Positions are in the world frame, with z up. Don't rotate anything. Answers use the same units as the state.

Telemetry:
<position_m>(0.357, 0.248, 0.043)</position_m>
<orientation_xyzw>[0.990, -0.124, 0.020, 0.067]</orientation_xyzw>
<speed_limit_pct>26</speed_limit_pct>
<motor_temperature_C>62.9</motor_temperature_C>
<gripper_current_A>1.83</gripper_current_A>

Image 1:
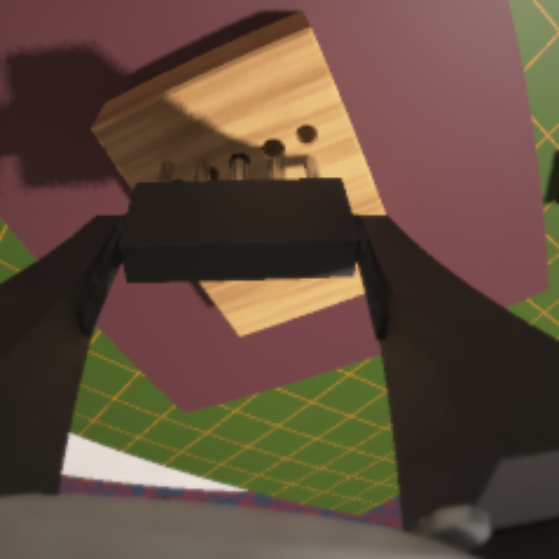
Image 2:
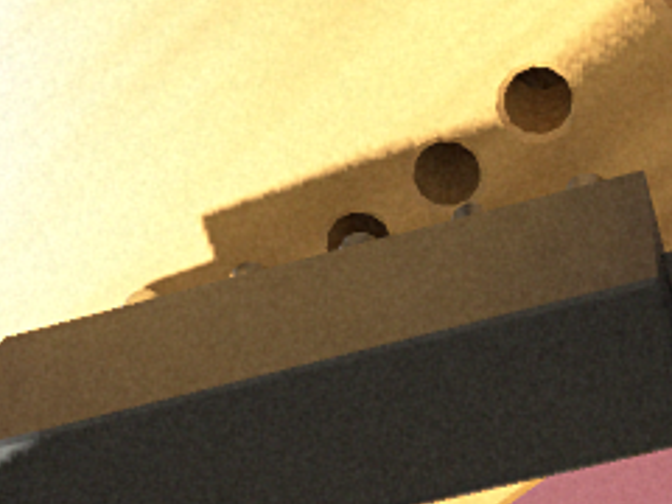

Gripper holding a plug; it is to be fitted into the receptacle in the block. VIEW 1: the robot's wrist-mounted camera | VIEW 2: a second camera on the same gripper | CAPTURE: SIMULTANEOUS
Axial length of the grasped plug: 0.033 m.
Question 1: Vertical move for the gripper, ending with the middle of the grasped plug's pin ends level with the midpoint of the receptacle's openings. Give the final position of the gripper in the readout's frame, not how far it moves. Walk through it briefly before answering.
Now at (0.357, 0.248, 0.043)
Move by (0.000, 0.000, -0.001)
x: 0.357 + 0.000 = 0.357
y: 0.248 + 0.000 = 0.248
z: 0.043 - 0.001 = 0.042
Answer: (0.357, 0.248, 0.042)

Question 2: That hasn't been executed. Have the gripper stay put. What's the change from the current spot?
(0.000, 0.000, 0.000)
